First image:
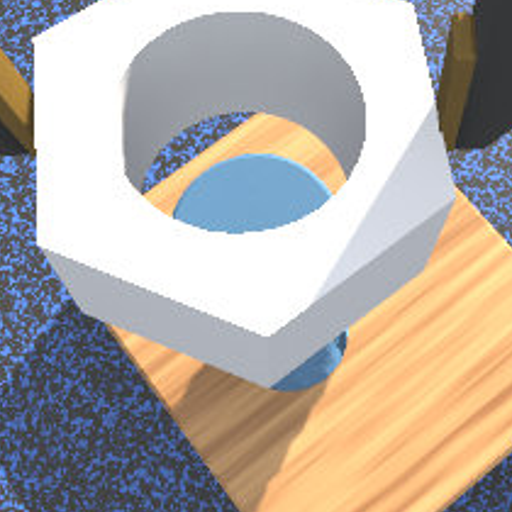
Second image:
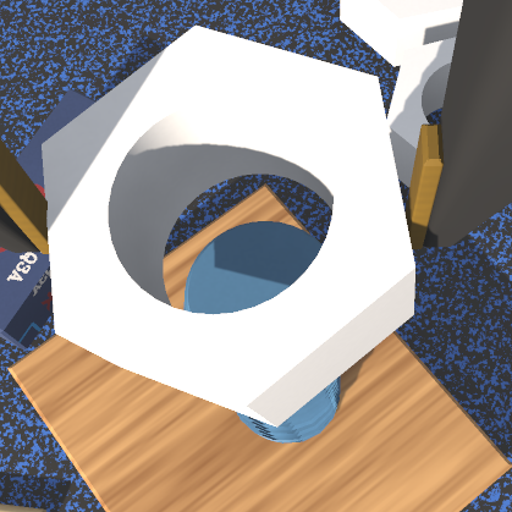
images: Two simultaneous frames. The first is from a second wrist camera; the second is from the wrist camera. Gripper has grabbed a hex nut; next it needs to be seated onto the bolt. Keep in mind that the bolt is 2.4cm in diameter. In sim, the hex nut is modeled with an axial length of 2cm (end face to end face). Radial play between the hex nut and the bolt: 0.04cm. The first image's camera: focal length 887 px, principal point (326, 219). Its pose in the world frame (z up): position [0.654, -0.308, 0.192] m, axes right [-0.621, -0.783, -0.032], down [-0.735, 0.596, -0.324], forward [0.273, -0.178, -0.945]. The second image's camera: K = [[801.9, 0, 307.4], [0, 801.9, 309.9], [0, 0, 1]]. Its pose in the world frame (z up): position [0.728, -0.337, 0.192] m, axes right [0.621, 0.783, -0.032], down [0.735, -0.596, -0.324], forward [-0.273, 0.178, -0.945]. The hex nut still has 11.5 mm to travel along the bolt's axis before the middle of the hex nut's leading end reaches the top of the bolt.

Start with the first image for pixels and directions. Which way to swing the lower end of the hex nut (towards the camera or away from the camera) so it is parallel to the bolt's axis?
away
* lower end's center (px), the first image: (245, 203)
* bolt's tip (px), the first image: (254, 233)
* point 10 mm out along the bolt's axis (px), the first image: (245, 207)
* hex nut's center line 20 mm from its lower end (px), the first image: (239, 117)
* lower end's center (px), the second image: (253, 260)
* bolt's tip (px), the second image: (262, 290)
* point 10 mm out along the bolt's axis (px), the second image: (256, 265)
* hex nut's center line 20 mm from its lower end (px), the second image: (219, 204)
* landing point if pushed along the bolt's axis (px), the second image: (261, 290)
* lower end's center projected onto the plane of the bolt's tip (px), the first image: (256, 233)
